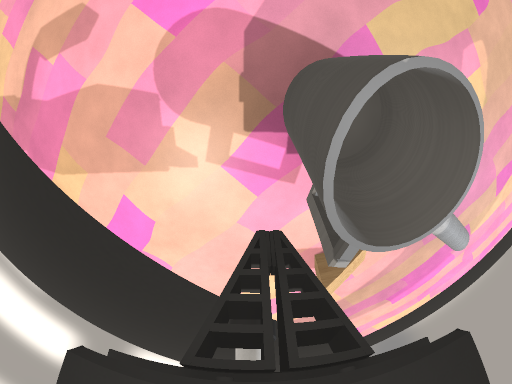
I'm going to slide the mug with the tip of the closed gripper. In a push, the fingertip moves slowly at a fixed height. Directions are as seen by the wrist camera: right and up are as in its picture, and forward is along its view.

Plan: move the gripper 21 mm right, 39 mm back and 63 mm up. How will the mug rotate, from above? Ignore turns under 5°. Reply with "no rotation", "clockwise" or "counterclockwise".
clockwise

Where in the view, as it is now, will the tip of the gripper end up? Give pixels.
(322, 104)

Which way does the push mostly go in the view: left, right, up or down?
up

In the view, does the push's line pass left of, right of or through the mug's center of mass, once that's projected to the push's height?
Left of it

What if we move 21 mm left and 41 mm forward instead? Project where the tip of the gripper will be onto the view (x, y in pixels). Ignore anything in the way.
(238, 225)

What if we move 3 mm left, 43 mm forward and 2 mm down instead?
(261, 227)

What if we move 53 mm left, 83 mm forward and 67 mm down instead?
(211, 281)
